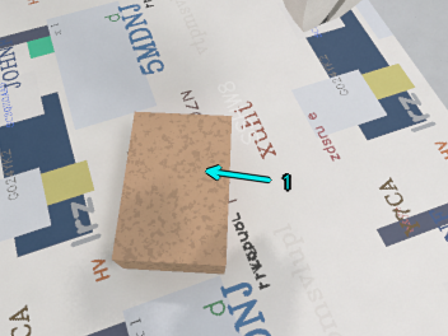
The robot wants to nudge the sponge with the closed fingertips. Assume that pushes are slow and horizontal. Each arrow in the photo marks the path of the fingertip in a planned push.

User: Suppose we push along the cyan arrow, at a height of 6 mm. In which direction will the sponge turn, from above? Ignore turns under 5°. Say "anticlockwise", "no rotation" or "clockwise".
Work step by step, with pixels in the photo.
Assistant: The push goes from (268, 179) to (208, 171).
In the photo, it goes mostly left.
The center of mass is at (178, 191). Projected to the push's height, it's at (179, 196).
The push's line passes above the center of mass.
Pushing left, above the center of mass, turns it counterclockwise.
Answer: anticlockwise
